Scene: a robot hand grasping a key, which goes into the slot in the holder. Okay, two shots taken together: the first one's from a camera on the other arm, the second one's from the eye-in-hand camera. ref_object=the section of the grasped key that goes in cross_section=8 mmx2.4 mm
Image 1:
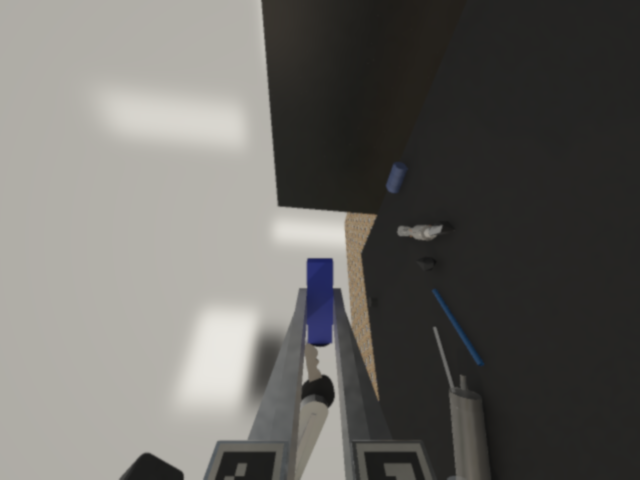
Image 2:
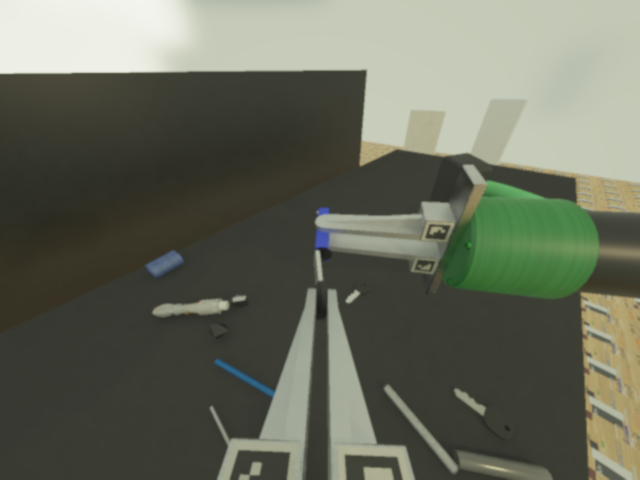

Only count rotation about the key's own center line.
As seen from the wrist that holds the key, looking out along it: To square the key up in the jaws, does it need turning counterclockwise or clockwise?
counterclockwise

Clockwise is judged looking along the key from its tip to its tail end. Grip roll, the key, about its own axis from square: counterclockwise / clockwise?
counterclockwise

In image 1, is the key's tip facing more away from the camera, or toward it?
toward
